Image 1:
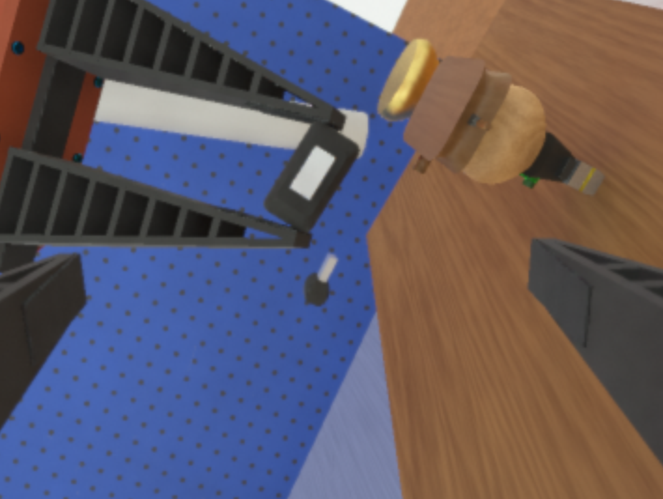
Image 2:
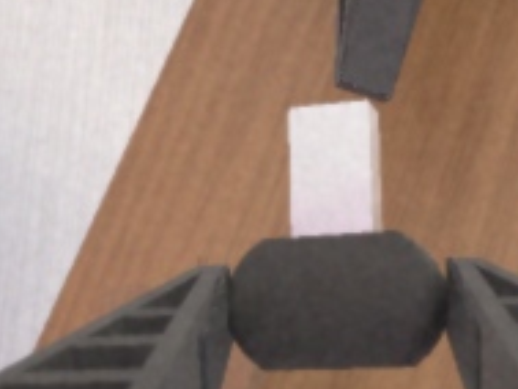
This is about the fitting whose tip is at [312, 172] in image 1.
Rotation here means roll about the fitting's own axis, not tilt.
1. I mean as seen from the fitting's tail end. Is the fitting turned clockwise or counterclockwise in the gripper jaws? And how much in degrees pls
counterclockwise, 16 deg
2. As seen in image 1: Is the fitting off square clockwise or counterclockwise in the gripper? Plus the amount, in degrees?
clockwise, 16 deg
